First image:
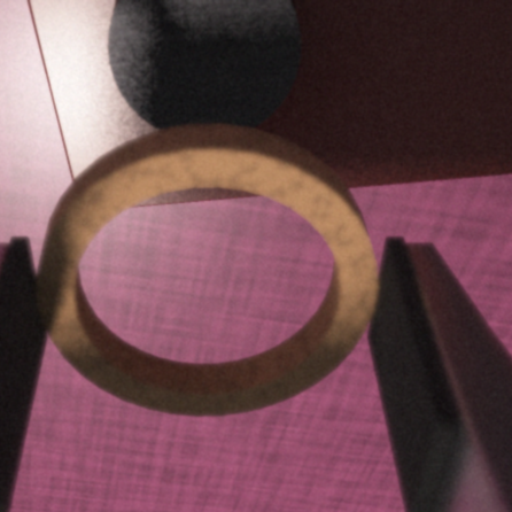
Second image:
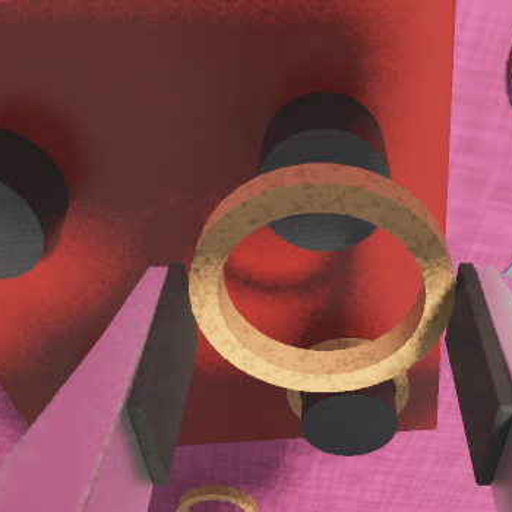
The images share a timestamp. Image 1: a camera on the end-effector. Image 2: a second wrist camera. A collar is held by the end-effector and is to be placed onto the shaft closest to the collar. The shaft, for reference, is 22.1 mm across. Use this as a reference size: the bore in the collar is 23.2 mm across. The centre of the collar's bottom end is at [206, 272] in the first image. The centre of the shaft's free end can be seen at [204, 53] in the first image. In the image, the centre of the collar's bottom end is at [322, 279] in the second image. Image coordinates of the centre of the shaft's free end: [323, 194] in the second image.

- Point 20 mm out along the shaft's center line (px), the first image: [203, 140]
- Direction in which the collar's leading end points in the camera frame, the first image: [-0.02, -0.68, 0.73]
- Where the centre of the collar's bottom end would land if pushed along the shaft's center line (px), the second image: [322, 155]
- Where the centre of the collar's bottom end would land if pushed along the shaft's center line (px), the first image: [206, 109]
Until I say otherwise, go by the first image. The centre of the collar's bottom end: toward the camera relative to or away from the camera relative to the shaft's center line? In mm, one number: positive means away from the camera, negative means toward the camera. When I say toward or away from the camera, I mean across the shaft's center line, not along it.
6.8
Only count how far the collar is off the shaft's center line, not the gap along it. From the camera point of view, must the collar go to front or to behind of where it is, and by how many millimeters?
To front, 6.8 mm
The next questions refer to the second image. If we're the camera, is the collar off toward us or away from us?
toward us
